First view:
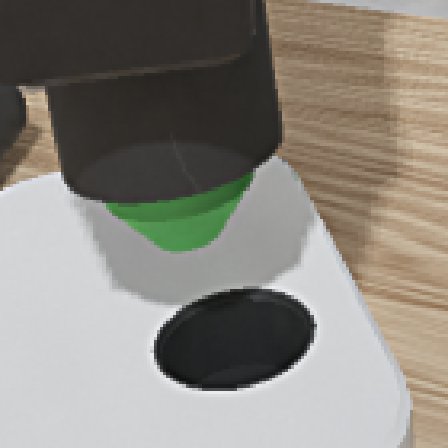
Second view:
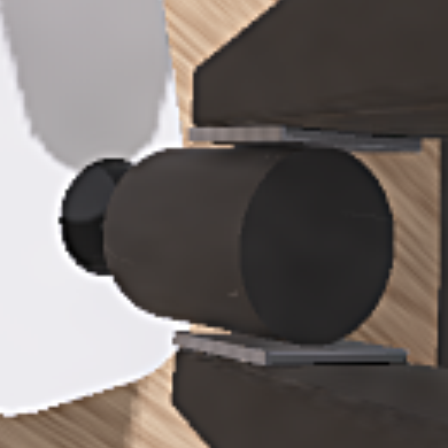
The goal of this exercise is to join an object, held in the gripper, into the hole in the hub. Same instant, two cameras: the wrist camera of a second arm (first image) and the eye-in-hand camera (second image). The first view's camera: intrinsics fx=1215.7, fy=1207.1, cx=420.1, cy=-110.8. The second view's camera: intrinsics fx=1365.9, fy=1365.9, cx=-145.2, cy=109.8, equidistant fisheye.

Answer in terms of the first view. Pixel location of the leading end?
[188, 234]
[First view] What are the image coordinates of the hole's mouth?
[235, 336]
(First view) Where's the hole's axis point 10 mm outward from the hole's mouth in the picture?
[224, 239]
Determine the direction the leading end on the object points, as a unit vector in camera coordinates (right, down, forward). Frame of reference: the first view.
[0.11, 0.97, 0.24]
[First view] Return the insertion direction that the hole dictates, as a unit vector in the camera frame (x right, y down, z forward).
[0.05, 0.96, 0.28]
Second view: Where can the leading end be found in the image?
[140, 229]
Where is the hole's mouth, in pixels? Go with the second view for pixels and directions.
[110, 217]
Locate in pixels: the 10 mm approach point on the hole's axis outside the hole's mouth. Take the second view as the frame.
[156, 225]
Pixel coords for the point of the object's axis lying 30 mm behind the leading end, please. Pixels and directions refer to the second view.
[298, 244]
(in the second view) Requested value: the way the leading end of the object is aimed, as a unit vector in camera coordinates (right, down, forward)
[-0.32, 0.03, 0.95]
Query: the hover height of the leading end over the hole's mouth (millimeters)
11.1 mm
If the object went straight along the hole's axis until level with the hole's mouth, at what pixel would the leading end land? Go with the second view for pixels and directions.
[90, 220]
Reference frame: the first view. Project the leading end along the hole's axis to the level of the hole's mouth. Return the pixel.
[202, 343]
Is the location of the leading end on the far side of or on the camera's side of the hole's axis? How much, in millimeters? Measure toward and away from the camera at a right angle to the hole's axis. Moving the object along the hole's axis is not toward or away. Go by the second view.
camera's side, 2.8 mm
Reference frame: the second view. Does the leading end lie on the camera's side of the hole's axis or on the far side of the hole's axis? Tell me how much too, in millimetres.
camera's side, 2.8 mm
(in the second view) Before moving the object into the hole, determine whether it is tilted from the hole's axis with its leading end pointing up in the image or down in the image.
down
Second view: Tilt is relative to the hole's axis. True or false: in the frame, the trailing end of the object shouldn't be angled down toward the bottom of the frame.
False
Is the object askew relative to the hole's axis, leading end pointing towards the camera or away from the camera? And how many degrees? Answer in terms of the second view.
away, 3°
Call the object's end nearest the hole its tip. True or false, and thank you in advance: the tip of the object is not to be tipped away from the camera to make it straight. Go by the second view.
True
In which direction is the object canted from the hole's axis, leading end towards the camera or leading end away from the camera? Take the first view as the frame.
towards
